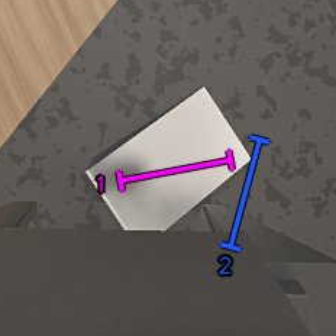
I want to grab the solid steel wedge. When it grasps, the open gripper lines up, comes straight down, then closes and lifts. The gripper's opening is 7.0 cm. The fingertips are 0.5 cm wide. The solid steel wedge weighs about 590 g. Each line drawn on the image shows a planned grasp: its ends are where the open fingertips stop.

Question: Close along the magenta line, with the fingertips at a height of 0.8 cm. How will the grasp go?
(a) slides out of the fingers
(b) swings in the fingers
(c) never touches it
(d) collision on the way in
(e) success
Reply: d
